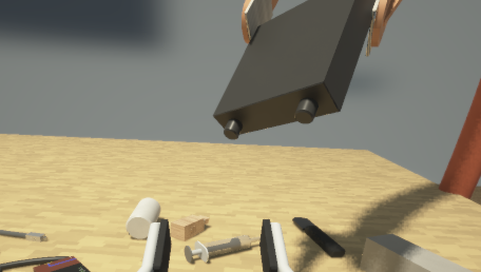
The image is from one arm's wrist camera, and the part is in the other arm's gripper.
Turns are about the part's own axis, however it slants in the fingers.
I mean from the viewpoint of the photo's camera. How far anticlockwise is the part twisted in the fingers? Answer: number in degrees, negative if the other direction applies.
+25
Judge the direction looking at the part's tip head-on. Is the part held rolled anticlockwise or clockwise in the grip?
Anticlockwise
